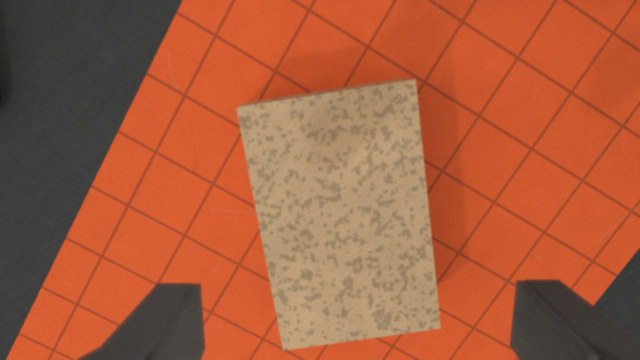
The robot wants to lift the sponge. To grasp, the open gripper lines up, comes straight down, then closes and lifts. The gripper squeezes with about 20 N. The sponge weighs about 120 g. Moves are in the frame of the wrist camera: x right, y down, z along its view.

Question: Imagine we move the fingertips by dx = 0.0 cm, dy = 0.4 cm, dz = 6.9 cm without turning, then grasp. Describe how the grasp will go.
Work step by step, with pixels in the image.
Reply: Open fingertips: (246, 274) and (439, 273)
Their height above the table: 1.5 cm
Way in: clear.
The fingers overlap it by 1.2 cm from their tips.
Width at the pads: 6.3 cm
Once gripped, the pads press on it about 5° from head-on.
Weight: about 120 g
Center of mass: (342, 213), 2.5 cm horizontally from the middle of where it's gripped
The pads can hold that.
Answer: It's held firmly, and lifts cleanly.
